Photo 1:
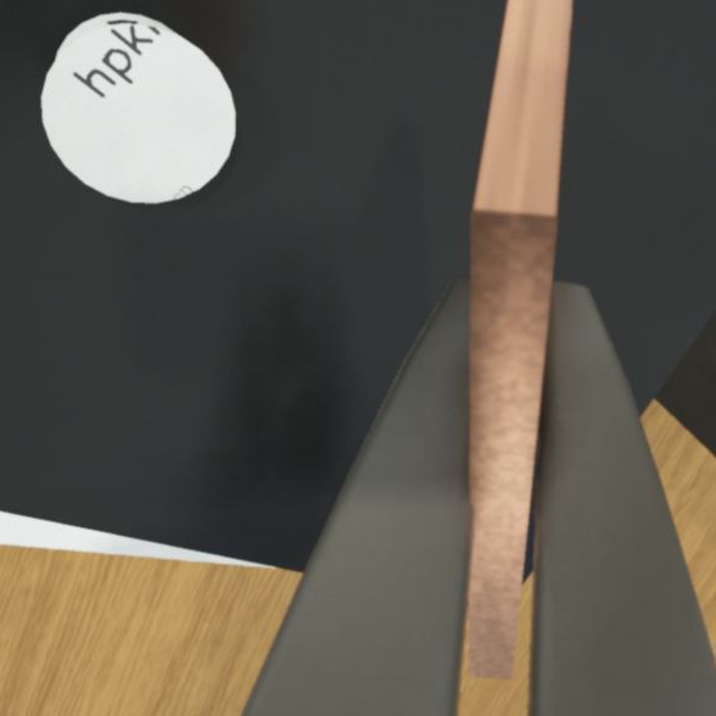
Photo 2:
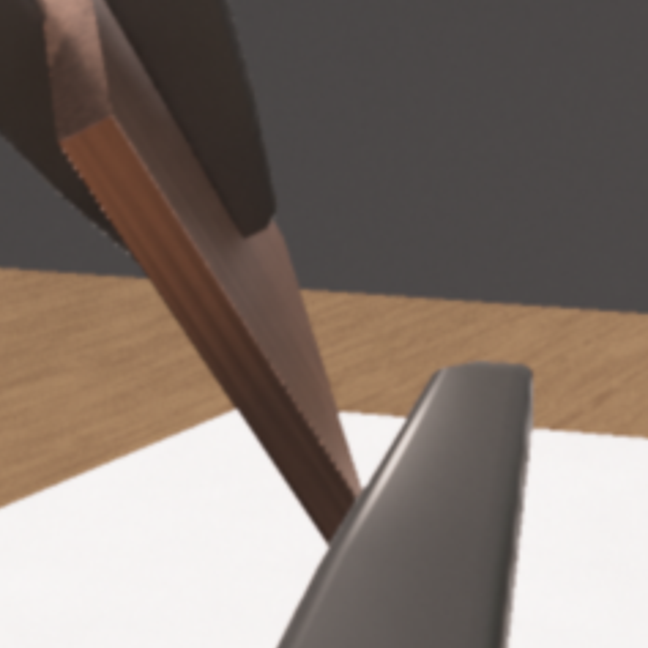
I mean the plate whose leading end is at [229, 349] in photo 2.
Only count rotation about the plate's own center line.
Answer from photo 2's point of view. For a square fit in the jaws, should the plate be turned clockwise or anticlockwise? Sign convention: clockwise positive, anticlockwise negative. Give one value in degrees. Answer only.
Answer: 1.5

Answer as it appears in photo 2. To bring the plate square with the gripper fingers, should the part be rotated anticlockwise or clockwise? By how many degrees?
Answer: Clockwise, 1.5°

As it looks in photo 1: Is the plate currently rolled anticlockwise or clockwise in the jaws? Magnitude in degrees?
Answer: Clockwise, 1.5°

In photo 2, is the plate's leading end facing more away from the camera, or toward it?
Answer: Toward
